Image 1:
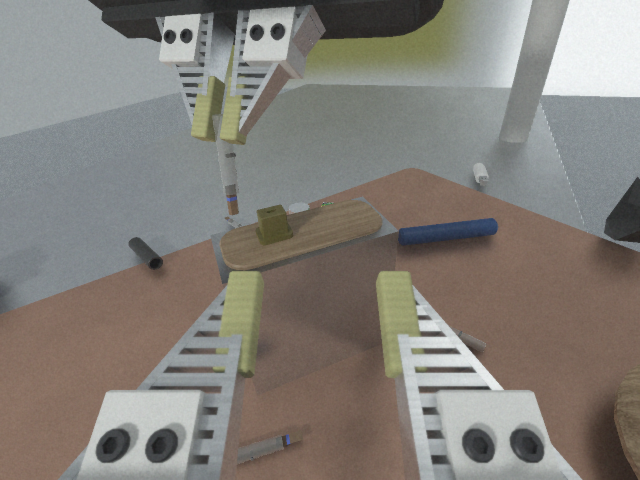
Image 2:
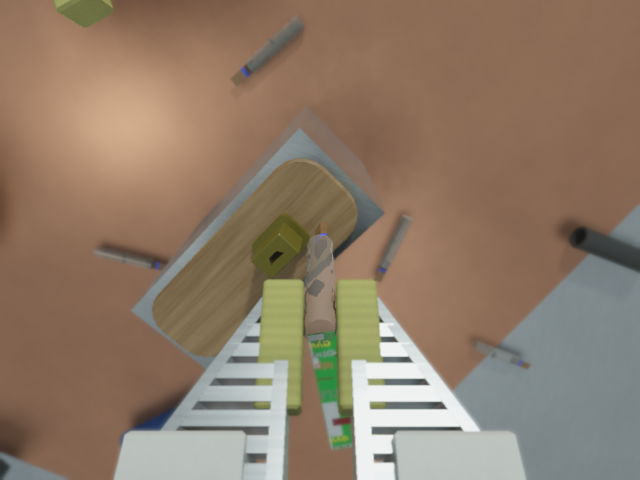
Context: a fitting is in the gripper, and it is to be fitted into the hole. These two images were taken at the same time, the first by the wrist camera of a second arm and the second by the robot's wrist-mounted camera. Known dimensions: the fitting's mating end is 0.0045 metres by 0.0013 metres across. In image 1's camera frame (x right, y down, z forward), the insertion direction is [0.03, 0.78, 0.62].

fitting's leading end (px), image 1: [234, 214]

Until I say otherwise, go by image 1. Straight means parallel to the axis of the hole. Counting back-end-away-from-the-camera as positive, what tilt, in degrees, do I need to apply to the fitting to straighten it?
-9.4 degrees

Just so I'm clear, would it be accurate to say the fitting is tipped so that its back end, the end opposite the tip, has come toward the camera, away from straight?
No
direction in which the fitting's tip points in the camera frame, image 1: [0.00, 0.88, 0.48]
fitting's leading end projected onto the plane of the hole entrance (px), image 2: [320, 225]
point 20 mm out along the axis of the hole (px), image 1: [265, 169]

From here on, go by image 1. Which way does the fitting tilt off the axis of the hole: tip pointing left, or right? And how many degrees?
left, 4.2 degrees

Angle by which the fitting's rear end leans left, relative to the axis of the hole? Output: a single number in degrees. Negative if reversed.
-4.2
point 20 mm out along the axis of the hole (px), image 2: [262, 289]
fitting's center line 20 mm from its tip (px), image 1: [228, 168]
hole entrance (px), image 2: [275, 257]
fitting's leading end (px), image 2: [319, 226]
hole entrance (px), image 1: [271, 211]
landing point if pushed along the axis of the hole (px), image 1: [235, 216]
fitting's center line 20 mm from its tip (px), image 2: [319, 268]
